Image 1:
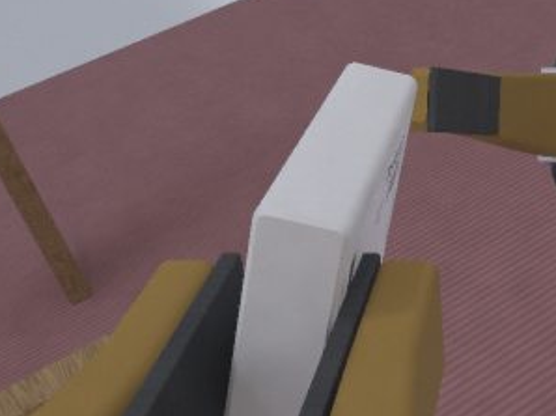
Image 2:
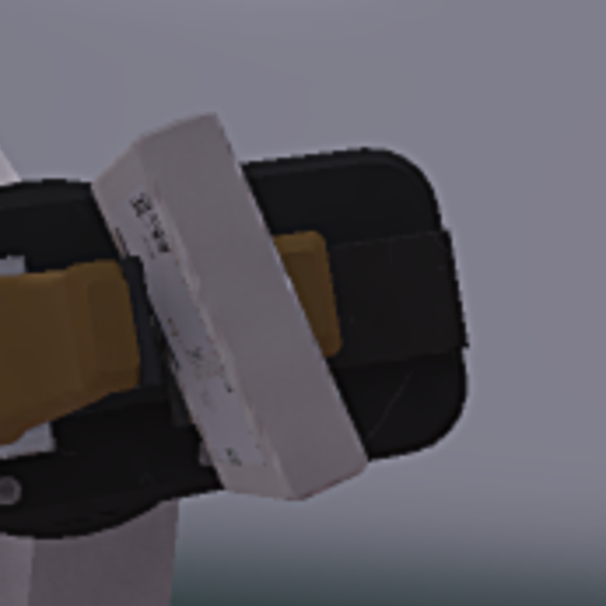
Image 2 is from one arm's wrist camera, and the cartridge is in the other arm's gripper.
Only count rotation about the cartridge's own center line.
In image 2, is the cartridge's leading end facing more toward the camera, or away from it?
toward
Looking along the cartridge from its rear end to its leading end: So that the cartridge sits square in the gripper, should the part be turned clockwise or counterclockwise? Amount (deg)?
counterclockwise, 14°
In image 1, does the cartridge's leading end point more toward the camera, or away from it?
away
